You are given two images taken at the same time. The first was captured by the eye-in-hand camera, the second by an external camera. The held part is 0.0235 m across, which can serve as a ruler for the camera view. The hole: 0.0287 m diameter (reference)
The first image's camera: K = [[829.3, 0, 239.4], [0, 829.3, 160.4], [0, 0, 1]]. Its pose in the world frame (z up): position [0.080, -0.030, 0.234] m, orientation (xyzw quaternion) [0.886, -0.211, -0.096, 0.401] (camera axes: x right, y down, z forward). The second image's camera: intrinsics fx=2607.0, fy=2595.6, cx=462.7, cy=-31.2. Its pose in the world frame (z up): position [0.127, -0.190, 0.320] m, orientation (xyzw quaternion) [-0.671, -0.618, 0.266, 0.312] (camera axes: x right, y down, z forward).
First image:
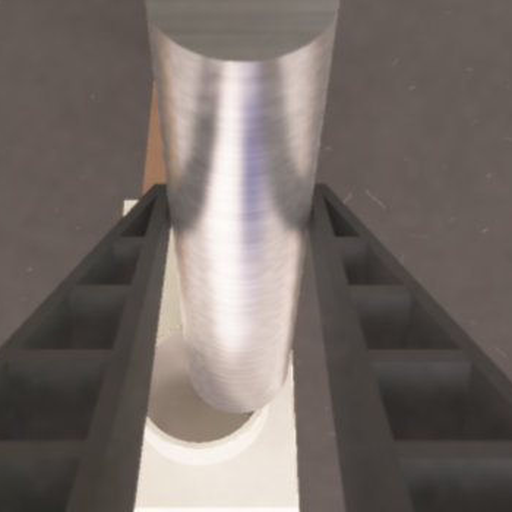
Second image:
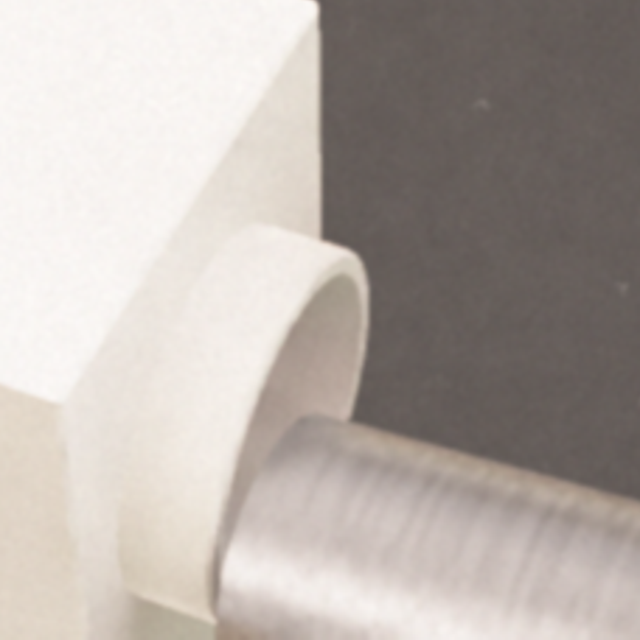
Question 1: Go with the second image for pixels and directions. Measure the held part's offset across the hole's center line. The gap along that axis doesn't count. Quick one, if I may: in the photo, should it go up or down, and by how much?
Up, 9 mm
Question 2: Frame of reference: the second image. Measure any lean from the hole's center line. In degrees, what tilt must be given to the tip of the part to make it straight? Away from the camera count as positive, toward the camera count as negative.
-5°
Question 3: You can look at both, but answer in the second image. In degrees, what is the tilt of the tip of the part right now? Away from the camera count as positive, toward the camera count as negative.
+5°
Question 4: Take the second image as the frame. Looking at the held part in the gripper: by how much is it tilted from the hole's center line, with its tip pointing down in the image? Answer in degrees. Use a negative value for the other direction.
3
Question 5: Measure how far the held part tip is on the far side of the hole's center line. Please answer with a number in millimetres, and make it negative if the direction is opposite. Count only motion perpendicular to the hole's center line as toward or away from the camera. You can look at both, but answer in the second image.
-2
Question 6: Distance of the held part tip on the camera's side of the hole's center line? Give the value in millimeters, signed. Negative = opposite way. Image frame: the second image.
2
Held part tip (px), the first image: (238, 363)
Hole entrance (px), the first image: (200, 382)
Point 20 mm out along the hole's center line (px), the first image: (197, 340)
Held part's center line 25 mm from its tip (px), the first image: (238, 316)
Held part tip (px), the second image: (280, 553)
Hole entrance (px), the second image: (294, 438)
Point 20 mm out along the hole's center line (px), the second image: (519, 513)
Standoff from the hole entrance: 3 mm
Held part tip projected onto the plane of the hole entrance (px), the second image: (251, 543)
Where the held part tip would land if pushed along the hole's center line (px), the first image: (238, 368)
